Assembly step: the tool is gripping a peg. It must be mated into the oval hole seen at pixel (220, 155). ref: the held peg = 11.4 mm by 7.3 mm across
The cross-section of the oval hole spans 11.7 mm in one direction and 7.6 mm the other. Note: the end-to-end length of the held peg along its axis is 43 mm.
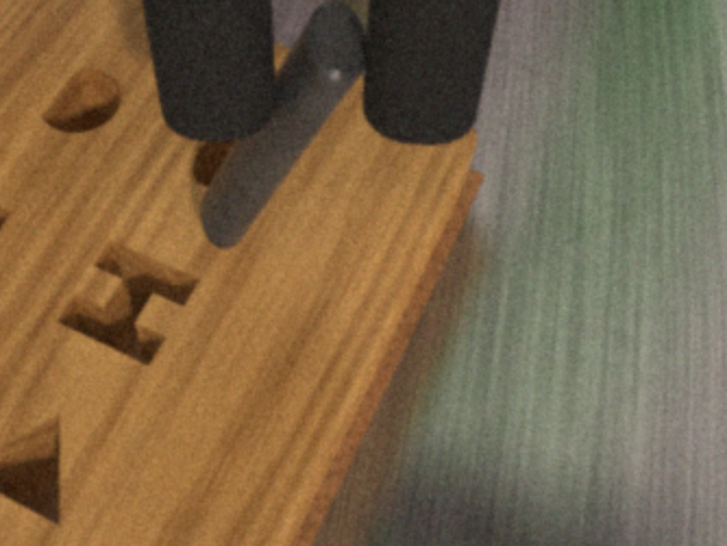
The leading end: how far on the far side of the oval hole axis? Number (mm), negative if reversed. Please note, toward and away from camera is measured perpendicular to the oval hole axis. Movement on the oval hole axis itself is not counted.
-14.4
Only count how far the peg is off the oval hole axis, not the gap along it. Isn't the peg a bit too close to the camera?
Yes
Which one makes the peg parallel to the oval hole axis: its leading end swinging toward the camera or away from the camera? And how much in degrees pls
toward, 5°
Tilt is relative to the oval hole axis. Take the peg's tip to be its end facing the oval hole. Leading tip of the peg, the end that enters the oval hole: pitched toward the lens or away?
Away
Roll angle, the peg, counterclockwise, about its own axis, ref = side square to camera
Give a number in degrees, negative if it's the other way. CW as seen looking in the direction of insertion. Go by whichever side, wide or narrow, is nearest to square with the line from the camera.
24
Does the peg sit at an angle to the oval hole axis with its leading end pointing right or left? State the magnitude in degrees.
left, 18°
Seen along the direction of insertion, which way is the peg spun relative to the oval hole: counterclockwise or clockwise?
It's spun counterclockwise.
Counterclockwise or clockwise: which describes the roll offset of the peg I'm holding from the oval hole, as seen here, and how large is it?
Counterclockwise, 24°.
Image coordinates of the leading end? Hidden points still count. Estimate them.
(223, 216)
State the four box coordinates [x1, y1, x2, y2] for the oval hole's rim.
[192, 128, 247, 184]
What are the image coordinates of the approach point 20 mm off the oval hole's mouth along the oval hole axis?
(218, 72)
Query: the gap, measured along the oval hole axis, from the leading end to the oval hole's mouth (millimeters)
4.9 mm
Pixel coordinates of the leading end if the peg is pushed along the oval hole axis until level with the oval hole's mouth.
(223, 233)
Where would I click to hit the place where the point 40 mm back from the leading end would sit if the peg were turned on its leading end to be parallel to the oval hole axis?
(218, 24)
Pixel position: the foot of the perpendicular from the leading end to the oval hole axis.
(219, 136)
